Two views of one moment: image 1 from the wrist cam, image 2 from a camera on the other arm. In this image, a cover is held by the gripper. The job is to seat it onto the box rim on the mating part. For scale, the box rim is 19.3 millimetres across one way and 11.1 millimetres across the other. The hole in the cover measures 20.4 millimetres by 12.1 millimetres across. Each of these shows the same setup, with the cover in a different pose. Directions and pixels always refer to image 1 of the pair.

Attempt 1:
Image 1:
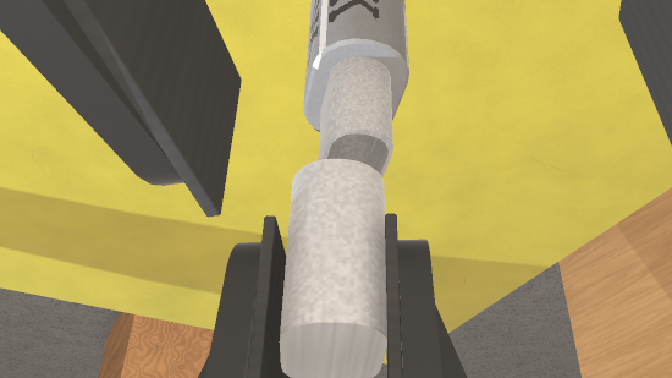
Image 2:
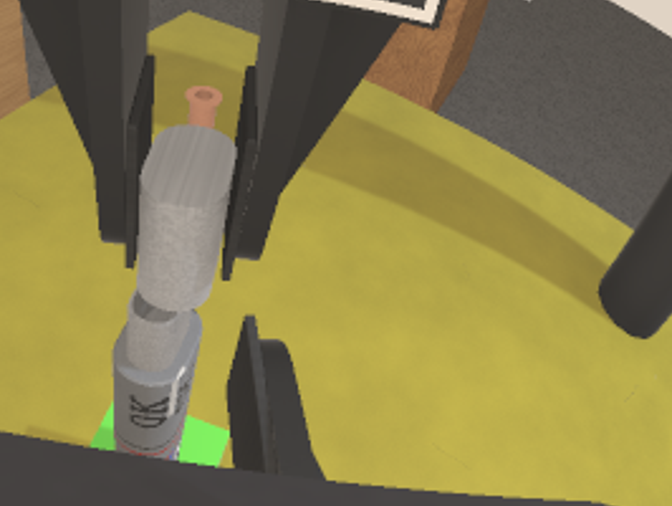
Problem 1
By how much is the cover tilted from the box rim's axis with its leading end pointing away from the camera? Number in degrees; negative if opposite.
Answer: 0
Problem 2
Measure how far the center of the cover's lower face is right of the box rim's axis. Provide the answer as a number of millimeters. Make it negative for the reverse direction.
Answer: -2.7
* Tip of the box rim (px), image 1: [353, 167]

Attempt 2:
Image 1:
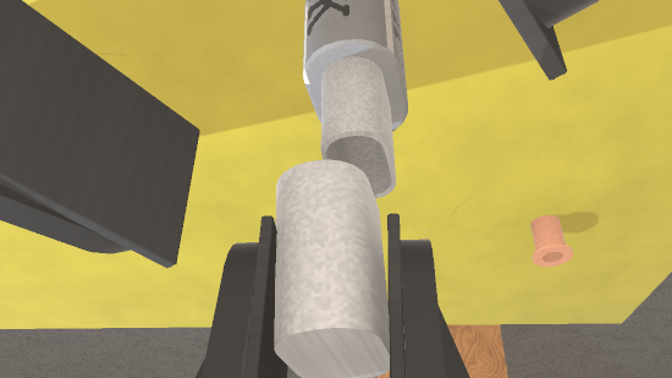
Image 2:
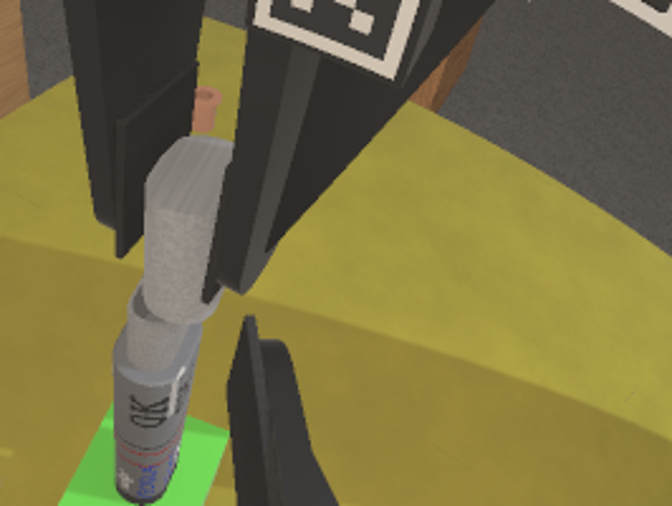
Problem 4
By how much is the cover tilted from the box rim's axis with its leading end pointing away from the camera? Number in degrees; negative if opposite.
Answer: -1
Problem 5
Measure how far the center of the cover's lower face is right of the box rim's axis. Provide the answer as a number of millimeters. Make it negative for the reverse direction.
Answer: -5.2
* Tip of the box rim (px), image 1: [360, 168]

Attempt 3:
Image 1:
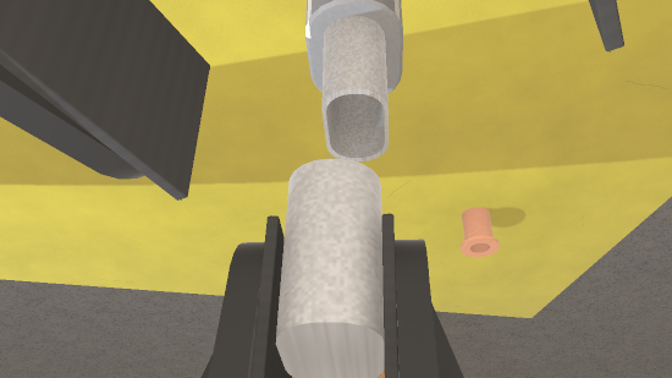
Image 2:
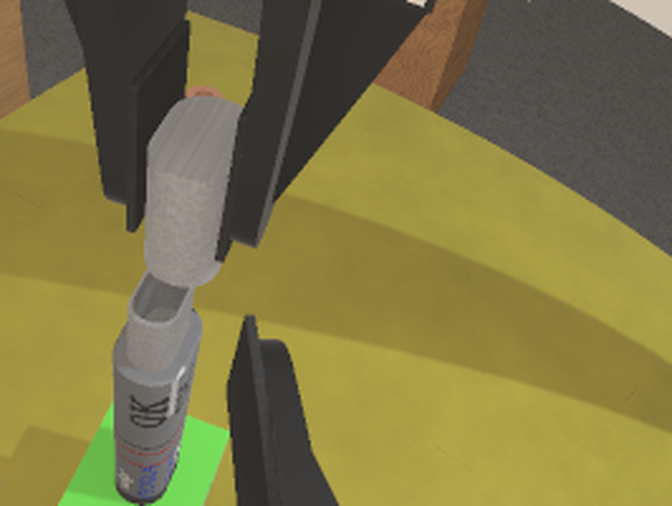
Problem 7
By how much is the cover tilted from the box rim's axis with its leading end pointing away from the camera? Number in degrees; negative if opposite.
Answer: +3
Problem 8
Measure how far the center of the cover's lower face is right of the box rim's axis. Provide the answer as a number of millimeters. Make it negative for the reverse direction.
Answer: -3.3
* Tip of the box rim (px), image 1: [356, 128]

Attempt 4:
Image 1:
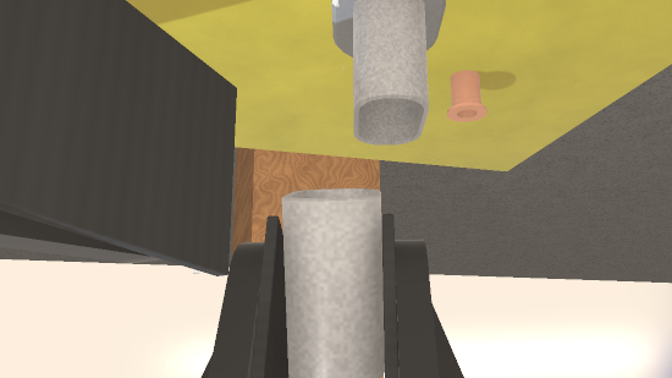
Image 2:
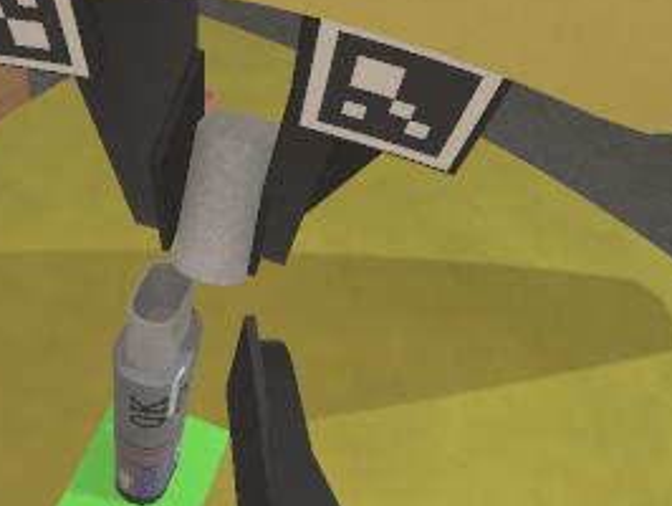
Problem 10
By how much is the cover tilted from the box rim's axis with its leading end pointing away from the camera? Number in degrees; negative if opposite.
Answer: -21
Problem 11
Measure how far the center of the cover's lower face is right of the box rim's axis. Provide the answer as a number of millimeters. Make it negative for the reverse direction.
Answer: -9.0
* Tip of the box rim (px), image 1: [389, 122]
